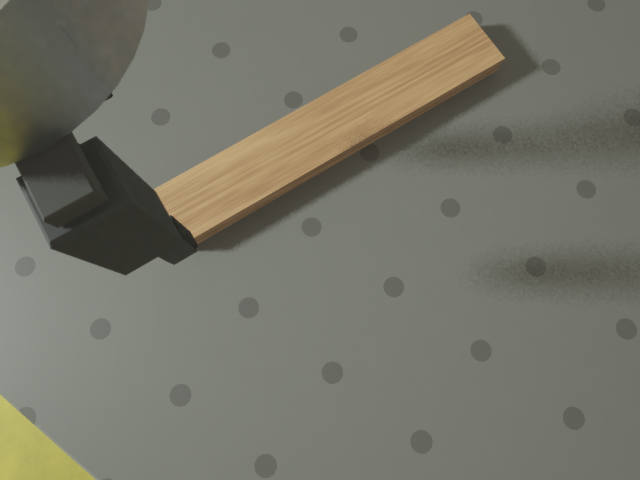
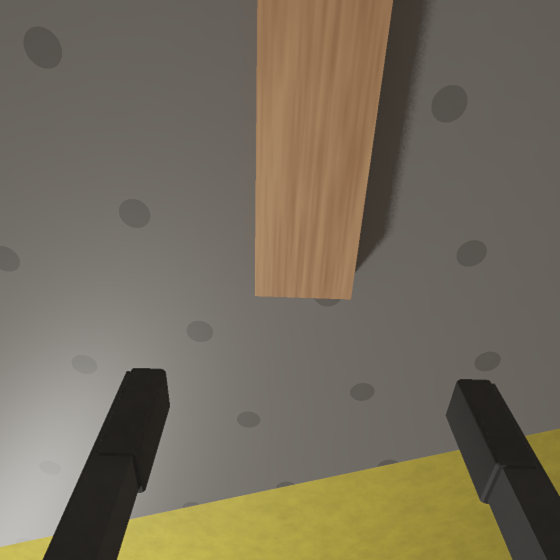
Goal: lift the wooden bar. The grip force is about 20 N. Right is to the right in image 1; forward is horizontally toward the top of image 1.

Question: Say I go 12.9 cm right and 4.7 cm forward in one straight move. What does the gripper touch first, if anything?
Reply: Nothing
